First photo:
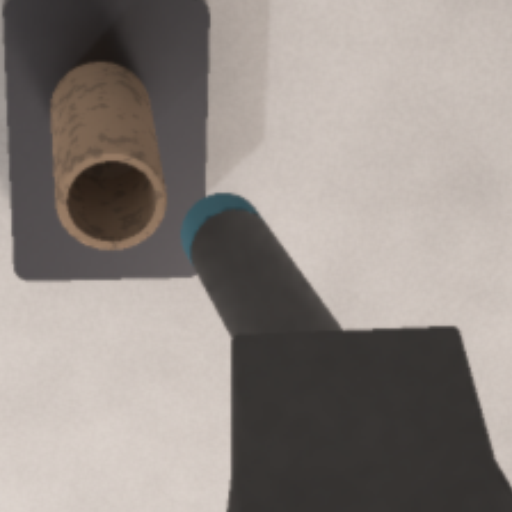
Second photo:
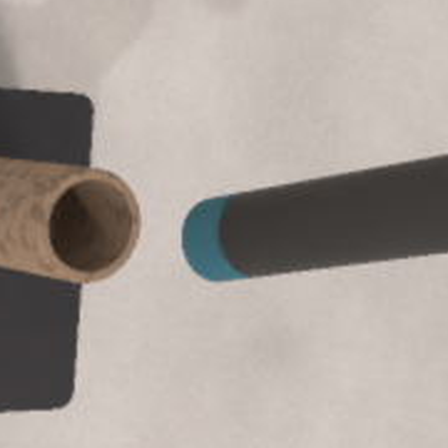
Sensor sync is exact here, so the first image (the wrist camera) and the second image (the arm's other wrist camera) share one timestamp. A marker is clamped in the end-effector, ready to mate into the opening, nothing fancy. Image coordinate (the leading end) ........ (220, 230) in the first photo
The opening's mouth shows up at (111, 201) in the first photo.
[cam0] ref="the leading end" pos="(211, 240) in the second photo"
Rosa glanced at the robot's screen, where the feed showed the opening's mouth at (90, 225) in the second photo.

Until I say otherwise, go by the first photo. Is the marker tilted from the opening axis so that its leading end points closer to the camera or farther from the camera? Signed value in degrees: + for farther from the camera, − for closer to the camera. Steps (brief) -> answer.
Leading end at (220, 230)
30 mm back along its center line: (266, 304)
If it were straight, that would be at (247, 346)
The difference has a component of 35.5 px closer to the camera
At about 7.36 px/mm, that's 35.5 / 7.36 = 4.8 mm
Its back end leans asin(4.8 / 30) = 9° that way, so its leading end points farther from the camera
=> +9

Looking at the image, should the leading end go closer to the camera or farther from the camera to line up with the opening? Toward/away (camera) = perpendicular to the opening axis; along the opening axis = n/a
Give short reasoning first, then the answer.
The first photo: leading end at (220, 230), opening at (111, 201)
The second photo: leading end at (211, 240), opening at (90, 225)
Let g be the gap along the axis, d the offset away from the first photo's camera, and s the offset to the right in the first photo
s ≈ 13.6 mm
In the first photo it looks 5.3 mm out along the axis: 0.44 g + 0.9 d - 0.06 s = 5.3
In the second photo it looks -0.6 mm across the axis (down is positive): 0.96 d - 0.29 s = -0.6
Solving: g = 6.8 mm, d = 3.5 mm
=> Closer

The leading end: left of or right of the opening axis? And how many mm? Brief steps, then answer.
Leading end at (220, 230), opening at (111, 201)
Gap along the axis ≈ 6.9 mm
Pushed straight in, it lands at (215, 207)
Its miss has a component of 100.9 px right
Scale that way ≈ 7.4 px/mm
Offset = 100.9 / 7.4 = 13.6 mm
=> Right, 13.6 mm

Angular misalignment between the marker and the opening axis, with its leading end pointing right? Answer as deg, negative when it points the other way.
-6
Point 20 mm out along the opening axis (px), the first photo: (119, 272)
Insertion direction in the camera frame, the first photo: [-0.16, -0.52, 0.84]
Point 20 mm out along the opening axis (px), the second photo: (169, 238)
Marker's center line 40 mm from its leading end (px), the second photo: (416, 208)
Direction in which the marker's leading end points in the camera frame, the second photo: [-0.68, 0.17, 0.71]
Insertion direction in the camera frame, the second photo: [-0.63, 0.00, 0.78]
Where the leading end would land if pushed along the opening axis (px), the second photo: (184, 236)
